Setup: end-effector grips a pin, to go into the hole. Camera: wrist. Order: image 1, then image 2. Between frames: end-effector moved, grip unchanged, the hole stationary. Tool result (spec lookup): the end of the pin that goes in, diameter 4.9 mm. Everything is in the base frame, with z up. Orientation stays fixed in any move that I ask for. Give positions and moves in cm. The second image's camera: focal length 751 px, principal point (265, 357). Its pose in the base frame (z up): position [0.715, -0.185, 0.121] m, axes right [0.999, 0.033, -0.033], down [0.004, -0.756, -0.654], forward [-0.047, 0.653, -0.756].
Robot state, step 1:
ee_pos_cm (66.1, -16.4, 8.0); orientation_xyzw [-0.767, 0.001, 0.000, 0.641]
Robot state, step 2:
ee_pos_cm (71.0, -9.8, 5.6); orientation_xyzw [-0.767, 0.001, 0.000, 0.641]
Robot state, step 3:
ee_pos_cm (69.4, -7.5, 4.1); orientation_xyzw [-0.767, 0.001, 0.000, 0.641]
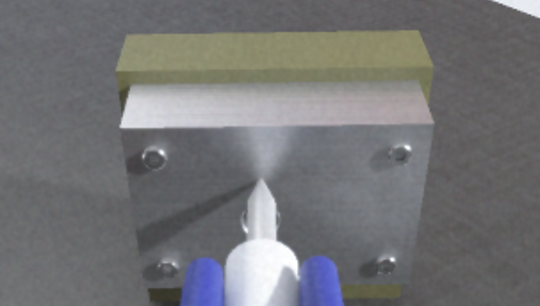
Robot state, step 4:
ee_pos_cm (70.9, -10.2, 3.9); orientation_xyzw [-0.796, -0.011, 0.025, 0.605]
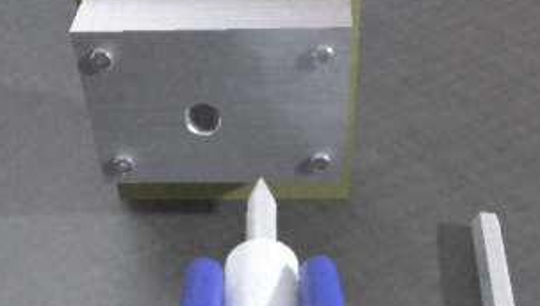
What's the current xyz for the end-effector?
(70.9, -10.2, 3.9)
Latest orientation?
[-0.796, -0.011, 0.025, 0.605]
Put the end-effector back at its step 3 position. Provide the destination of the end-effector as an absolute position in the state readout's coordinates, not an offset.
(69.4, -7.5, 4.1)
